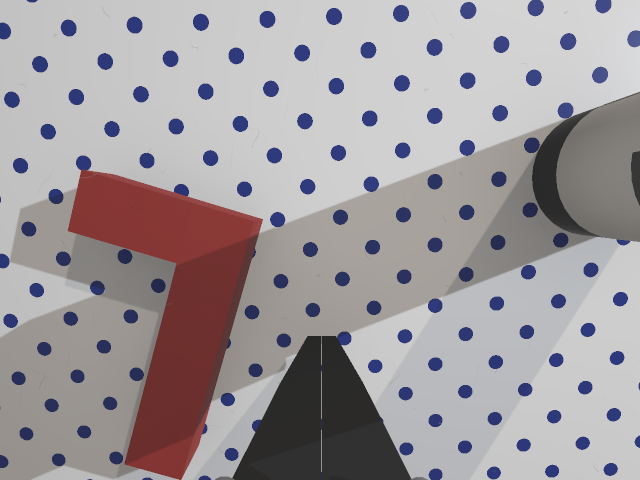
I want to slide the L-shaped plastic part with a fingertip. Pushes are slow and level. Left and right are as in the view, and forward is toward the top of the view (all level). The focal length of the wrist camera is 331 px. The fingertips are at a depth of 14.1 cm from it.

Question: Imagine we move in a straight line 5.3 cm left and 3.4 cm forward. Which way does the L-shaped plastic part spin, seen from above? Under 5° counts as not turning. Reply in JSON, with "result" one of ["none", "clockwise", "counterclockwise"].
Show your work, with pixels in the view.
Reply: The push goes from (321, 347) to (194, 269).
In the view, it goes mostly left.
The center of mass is at (181, 305).
The push's line passes above the center of mass.
Pushing left, above the center of mass, turns it counterclockwise.
Answer: {"result": "counterclockwise"}

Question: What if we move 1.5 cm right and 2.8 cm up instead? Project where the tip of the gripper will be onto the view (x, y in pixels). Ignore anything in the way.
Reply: (366, 383)

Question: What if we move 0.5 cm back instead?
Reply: (321, 358)

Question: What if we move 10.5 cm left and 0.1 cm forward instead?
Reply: (77, 345)
